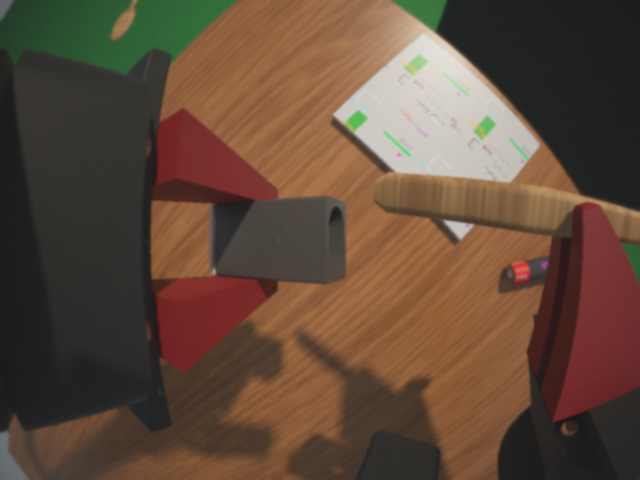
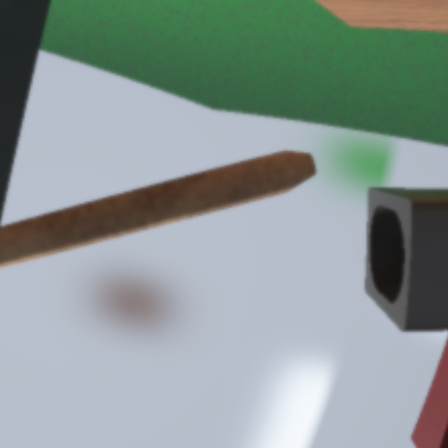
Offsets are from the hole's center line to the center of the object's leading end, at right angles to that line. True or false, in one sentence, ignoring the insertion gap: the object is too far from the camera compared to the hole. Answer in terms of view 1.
True, it is too far from the camera.
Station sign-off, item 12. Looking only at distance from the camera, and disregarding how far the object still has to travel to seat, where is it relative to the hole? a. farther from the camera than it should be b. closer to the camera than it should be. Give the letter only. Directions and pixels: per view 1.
a
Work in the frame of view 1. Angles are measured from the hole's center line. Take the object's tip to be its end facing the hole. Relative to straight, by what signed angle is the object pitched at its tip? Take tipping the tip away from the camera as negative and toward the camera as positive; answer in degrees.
-14.0°
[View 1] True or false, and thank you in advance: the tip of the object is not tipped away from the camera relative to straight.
False
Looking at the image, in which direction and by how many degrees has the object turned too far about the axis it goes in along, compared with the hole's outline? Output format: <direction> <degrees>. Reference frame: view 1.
counterclockwise 11.3
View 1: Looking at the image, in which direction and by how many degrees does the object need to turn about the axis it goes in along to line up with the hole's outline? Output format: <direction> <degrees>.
clockwise 11.3
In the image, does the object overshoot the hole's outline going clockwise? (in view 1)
No.
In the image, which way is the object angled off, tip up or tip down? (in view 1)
Tip up
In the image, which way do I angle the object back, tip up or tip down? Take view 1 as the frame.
Tip down
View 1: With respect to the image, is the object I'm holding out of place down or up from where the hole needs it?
up
